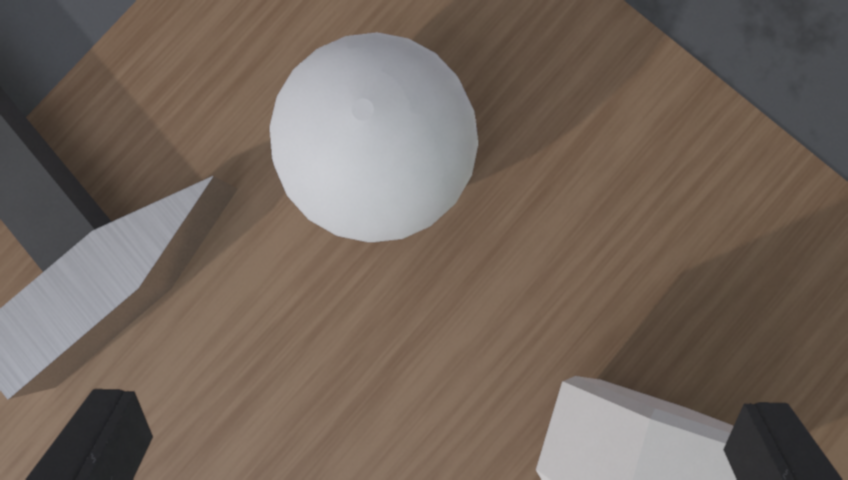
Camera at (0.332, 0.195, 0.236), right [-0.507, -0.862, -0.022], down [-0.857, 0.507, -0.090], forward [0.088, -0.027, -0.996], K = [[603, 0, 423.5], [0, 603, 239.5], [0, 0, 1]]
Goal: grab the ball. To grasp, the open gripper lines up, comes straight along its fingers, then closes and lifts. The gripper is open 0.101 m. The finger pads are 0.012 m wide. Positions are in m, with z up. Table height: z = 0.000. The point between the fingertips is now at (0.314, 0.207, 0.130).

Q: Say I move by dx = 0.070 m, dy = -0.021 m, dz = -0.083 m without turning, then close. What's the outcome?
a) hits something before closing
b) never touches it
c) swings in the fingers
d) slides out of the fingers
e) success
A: e

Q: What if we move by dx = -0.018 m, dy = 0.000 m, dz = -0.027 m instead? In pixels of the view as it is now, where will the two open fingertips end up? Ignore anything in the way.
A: (245, 462) and (716, 473)
